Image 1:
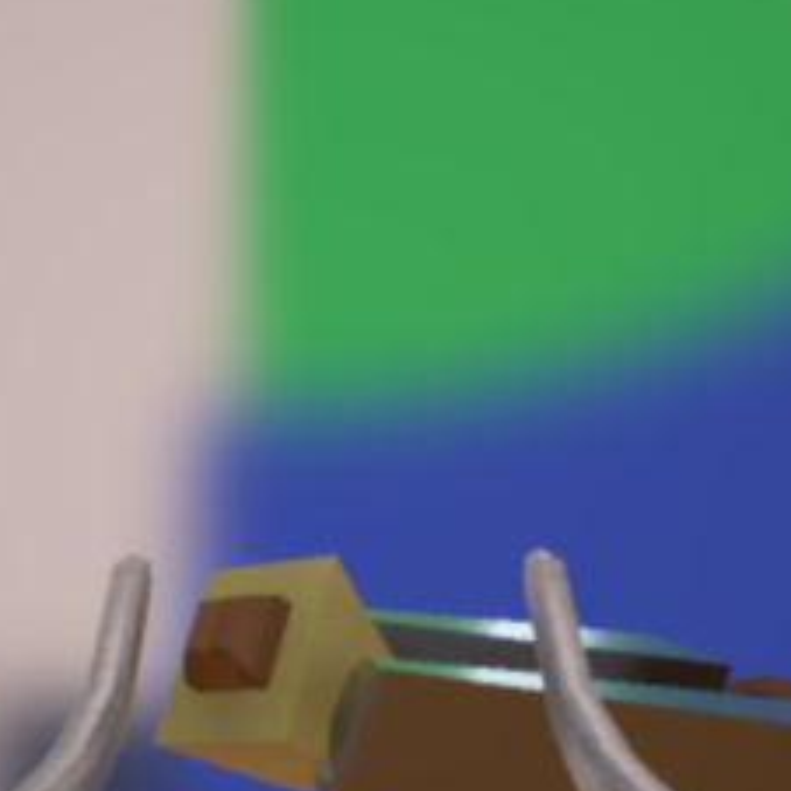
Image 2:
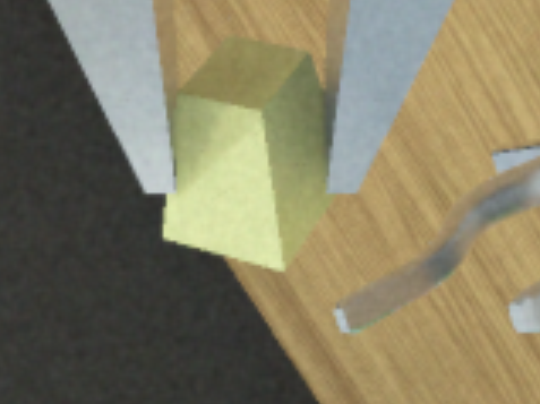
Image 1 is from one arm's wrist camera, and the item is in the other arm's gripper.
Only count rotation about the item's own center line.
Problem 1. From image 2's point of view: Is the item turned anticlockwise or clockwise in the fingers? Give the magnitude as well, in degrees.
27 degrees clockwise

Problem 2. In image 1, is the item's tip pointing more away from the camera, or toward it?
toward
